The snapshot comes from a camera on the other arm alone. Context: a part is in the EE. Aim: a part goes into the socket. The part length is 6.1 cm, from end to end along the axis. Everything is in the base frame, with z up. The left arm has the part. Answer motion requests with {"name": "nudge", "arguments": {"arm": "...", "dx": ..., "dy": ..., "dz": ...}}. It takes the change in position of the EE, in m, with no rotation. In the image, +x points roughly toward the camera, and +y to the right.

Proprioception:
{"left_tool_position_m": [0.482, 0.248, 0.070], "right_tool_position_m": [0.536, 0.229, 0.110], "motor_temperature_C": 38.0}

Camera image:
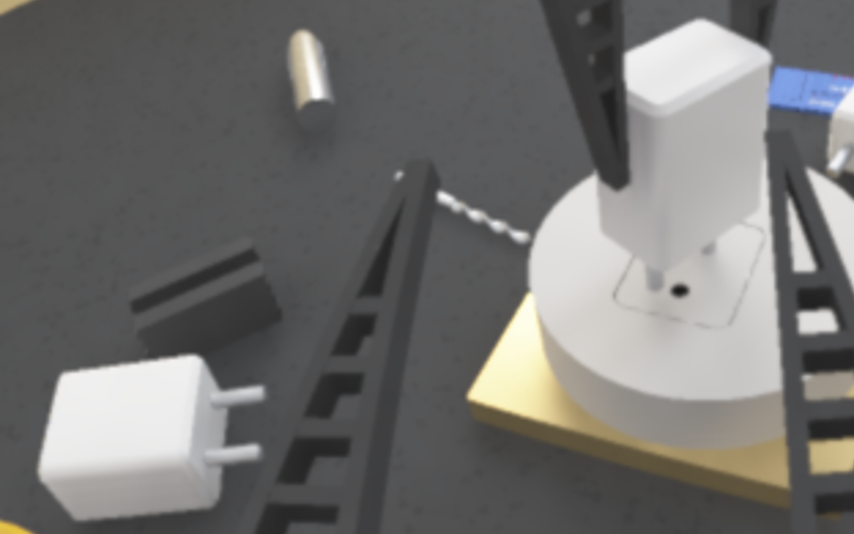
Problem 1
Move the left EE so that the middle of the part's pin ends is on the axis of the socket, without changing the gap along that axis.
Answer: {"name": "nudge", "arguments": {"arm": "left", "dx": -0.003, "dy": 0.003, "dz": 0.000}}
